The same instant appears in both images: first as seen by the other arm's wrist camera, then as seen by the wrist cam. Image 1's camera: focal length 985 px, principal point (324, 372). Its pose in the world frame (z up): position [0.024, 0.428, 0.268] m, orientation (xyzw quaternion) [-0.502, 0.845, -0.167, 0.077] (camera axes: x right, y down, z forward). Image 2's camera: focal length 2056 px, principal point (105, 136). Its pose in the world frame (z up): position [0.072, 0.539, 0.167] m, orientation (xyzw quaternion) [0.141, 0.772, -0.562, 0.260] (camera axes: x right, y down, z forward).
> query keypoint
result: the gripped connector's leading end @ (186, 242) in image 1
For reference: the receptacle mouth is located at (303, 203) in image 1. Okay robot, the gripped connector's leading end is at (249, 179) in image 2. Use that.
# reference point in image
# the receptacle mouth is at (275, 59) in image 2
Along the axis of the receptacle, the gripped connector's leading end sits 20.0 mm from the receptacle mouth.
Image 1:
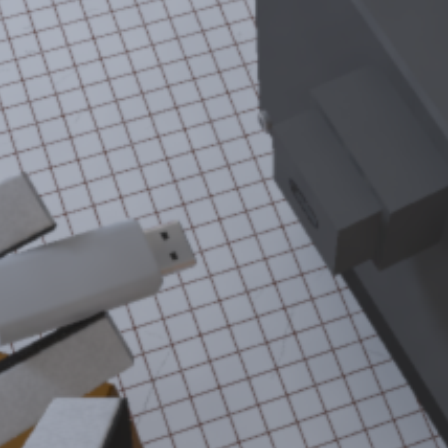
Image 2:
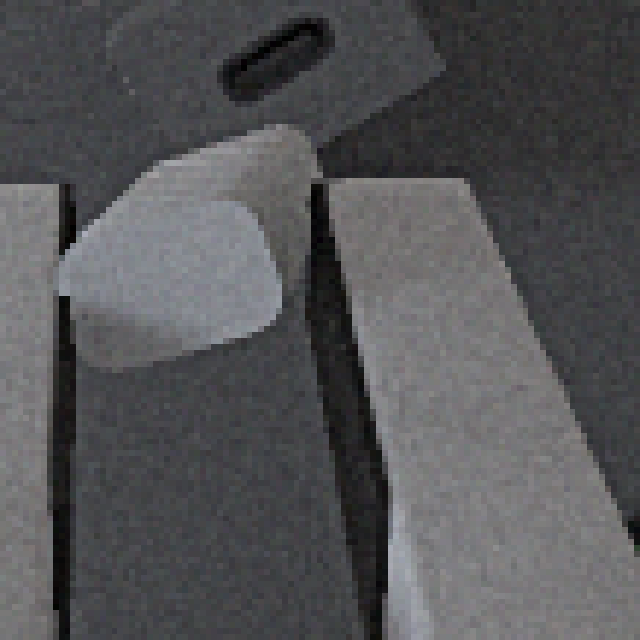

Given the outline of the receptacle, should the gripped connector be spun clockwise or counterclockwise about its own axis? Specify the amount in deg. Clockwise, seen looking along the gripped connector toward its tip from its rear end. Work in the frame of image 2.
13.4° counterclockwise

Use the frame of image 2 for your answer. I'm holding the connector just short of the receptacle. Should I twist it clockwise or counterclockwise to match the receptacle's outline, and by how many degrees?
Counterclockwise, 13.4 degrees.

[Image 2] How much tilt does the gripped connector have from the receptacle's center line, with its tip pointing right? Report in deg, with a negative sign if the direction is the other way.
7.2

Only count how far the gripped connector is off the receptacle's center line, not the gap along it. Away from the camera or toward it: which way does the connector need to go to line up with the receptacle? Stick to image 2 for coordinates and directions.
toward

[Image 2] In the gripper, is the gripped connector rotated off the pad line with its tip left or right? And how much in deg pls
11.5° right

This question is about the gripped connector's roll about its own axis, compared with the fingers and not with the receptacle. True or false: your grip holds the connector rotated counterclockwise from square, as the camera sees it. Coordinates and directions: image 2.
True

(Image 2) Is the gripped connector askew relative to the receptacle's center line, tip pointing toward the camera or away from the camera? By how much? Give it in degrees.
10.3° away

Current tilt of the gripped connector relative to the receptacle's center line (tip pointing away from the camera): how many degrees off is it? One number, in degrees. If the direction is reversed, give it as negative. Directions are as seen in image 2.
10.3

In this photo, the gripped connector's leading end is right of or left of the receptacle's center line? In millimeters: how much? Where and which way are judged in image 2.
1.9 mm left

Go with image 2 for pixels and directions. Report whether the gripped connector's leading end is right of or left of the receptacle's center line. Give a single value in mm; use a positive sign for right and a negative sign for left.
-1.9

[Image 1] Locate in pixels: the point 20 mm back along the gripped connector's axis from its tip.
(69, 280)

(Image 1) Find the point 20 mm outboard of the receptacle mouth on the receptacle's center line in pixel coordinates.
(194, 253)

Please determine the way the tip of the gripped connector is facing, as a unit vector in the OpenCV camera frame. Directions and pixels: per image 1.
[0.85, -0.35, 0.40]

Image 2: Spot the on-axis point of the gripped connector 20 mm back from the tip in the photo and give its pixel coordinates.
(205, 237)

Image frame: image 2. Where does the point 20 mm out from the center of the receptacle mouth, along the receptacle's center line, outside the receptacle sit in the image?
(277, 145)

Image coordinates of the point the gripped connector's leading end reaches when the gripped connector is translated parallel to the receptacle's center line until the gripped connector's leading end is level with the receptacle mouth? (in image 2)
(251, 89)

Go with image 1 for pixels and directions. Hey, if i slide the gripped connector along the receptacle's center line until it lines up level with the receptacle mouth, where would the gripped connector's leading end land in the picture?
(294, 193)
